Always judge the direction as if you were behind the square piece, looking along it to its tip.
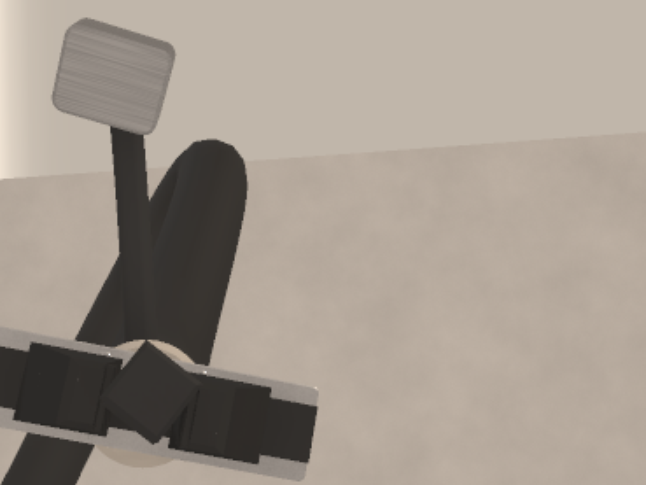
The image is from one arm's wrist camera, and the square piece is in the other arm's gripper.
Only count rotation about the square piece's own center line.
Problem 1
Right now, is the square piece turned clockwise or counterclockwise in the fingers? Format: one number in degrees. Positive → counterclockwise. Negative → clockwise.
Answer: 27
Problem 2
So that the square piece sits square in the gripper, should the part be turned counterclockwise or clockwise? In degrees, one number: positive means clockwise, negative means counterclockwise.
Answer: 27
